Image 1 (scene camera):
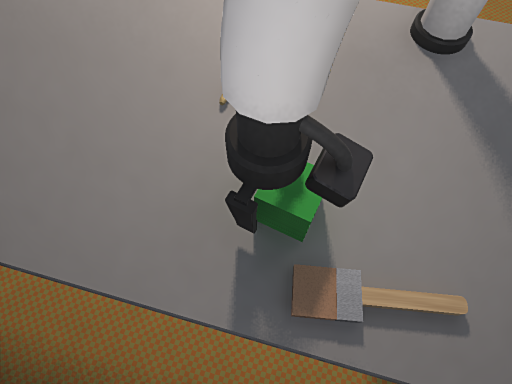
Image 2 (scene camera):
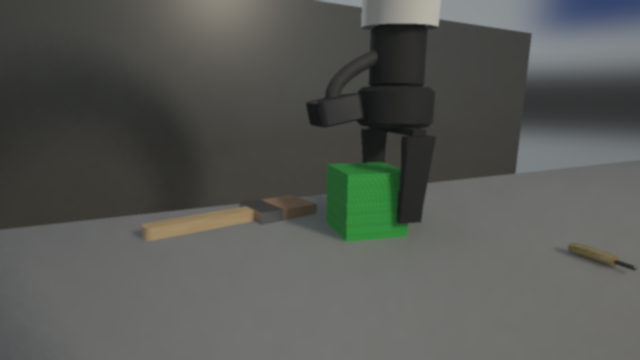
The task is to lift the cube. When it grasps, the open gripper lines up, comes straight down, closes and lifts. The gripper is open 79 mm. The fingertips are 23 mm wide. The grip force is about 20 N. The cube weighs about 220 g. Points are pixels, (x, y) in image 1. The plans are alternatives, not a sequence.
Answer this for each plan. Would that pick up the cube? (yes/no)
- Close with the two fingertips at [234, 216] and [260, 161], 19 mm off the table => no
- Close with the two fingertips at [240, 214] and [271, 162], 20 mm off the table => no
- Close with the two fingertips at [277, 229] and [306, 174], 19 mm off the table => yes
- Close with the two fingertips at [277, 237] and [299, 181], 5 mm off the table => yes
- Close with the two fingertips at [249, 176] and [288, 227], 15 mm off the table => no
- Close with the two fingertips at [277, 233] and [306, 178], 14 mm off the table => yes
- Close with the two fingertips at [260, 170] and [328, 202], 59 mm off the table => yes
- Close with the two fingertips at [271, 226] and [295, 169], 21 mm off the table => yes
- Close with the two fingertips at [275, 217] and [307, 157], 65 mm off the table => no
